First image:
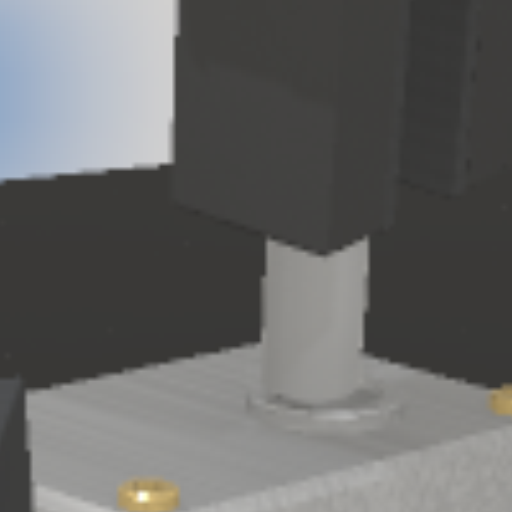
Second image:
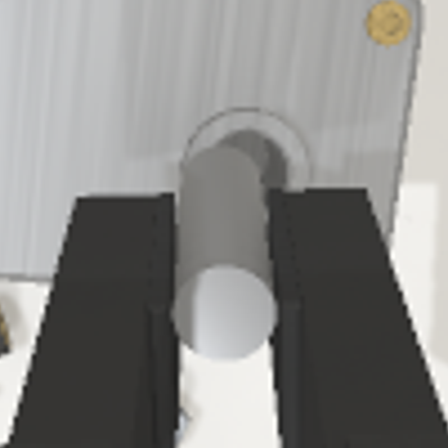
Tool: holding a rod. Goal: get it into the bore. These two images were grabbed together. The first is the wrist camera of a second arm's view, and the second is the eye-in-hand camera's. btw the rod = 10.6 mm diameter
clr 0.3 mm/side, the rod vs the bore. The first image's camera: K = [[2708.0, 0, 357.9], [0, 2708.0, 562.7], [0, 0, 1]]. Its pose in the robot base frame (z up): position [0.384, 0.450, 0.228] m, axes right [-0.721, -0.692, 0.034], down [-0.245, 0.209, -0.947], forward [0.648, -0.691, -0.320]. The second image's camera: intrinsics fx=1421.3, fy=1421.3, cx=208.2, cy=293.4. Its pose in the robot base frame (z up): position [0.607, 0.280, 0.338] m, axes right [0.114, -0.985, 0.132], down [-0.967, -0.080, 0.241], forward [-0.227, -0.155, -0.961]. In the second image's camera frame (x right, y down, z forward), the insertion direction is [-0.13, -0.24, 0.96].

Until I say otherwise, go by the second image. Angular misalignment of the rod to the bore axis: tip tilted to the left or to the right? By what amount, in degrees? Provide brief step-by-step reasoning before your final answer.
Tip at (220, 184)
30 mm back along its center line: (222, 264)
If it were straight, that would be at (258, 228)
The difference has a component of 34.2 px to the left
At about 8.82 px/mm, that's 34.2 / 8.82 = 3.9 mm
Its tail end leans asin(3.9 / 30) = 7° that way, so its tip points to the right
So: 7 degrees right

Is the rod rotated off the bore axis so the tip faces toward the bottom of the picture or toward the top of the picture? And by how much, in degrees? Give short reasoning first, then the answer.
Tip at (220, 184)
30 mm back along its center line: (222, 264)
If it were straight, that would be at (258, 228)
The difference has a component of 35.1 px toward the bottom of the picture
At about 8.72 px/mm, that's 35.1 / 8.72 = 4.0 mm
Its tail end leans asin(4.0 / 30) = 8° that way, so its tip points toward the top of the picture
So: 8 degrees up

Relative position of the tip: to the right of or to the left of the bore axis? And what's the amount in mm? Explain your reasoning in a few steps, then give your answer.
Tip at (220, 184), bore at (247, 174)
Gap along the axis ≈ 2.3 mm
Pushed straight in, it lands at (218, 181)
Its miss has a component of 29.5 px to the left
Scale that way ≈ 7.4 px/mm
Offset = 29.5 / 7.4 = 4.0 mm
So: 4.0 mm left
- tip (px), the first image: (309, 379)
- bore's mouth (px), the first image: (326, 391)
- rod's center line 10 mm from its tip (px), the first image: (315, 292)
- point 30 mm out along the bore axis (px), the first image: (334, 112)
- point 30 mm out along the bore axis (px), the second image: (289, 216)
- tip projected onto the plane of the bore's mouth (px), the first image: (309, 399)

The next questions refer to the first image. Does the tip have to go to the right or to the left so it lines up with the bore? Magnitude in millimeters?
1.8 mm right

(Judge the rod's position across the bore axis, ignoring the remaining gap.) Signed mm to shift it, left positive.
-1.8 mm
